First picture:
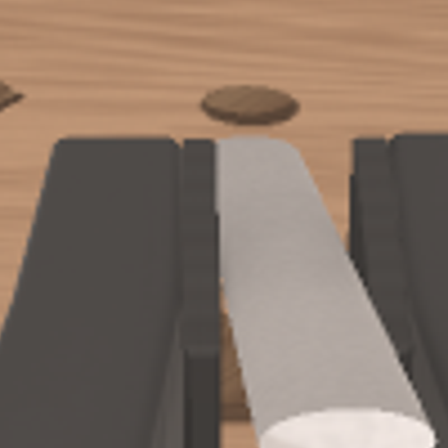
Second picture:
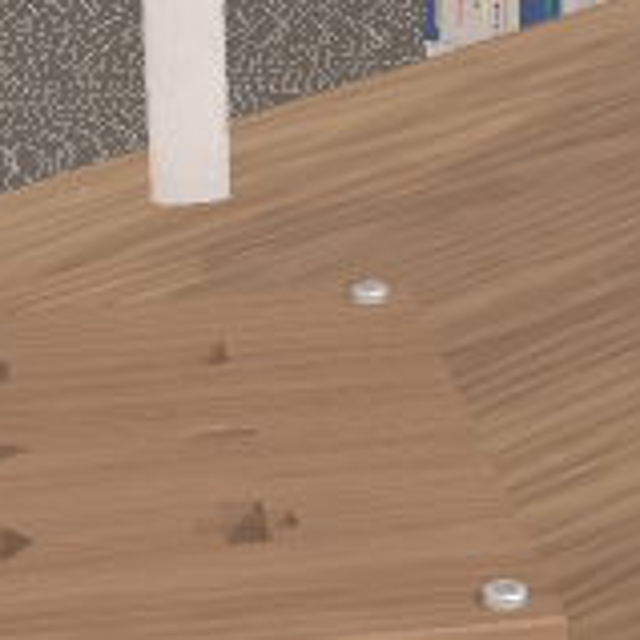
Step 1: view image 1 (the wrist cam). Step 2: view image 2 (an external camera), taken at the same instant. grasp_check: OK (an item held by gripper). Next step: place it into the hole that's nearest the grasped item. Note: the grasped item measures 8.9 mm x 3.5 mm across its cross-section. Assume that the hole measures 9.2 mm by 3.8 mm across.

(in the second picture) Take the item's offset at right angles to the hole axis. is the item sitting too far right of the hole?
no

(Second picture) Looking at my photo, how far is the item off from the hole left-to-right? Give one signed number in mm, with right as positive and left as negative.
-1 mm

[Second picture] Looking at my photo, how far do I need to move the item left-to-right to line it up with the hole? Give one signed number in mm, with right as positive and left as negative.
+1 mm
